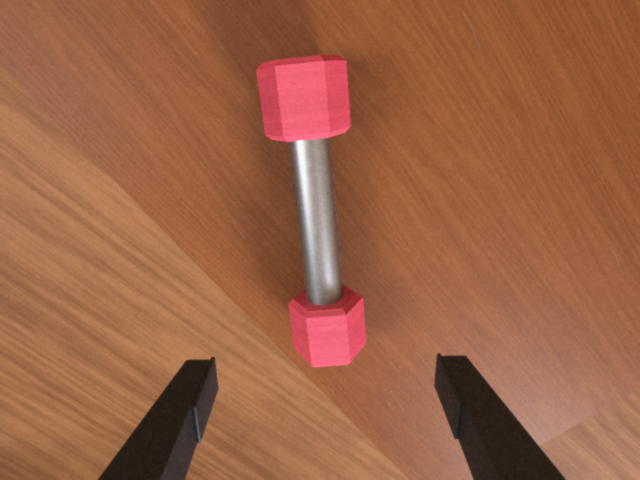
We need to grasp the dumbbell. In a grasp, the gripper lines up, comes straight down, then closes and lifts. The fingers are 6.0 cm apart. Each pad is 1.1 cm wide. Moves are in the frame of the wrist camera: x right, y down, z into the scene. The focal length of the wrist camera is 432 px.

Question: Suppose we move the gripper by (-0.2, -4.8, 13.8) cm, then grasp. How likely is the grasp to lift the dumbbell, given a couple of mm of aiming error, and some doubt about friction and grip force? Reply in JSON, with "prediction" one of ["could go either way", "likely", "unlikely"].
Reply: {"prediction": "could go either way"}
